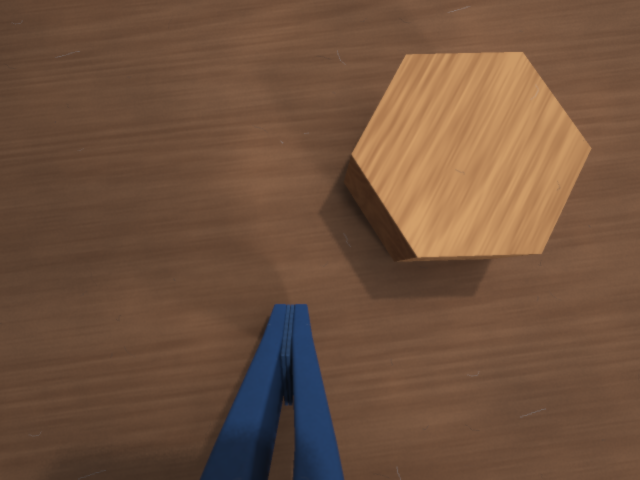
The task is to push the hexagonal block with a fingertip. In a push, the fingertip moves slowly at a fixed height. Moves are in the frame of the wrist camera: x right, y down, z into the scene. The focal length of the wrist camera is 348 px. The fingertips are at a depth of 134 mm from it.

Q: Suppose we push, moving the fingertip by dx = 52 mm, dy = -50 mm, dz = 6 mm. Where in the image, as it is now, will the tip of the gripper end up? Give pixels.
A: [421, 199]

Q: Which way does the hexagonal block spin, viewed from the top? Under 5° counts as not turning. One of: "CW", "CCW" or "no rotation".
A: no rotation
